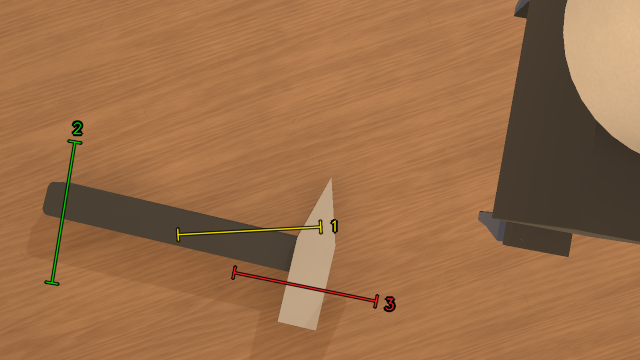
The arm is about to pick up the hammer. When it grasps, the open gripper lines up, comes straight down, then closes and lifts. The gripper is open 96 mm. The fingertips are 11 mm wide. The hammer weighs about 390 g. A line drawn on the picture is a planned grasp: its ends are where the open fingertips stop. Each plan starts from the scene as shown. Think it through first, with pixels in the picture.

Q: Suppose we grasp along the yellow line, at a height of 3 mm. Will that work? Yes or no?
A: Open fingertips: (178, 234) and (320, 226)
Way in: a finger hits the hammer at (321, 237).
Answer: No

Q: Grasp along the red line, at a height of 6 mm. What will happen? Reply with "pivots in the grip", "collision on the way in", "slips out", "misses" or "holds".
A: Open fingertips: (234, 272) and (376, 301)
Way in: clear.
The fingers overlap it by 18 mm from their tips.
Width at the pads: 24 mm
Once gripped, the pads press on it head-on.
Weight: about 390 g
Center of mass: (296, 259), 20 mm horizontally from the middle of where it's gripped
The pads can hold that.
Answer: holds
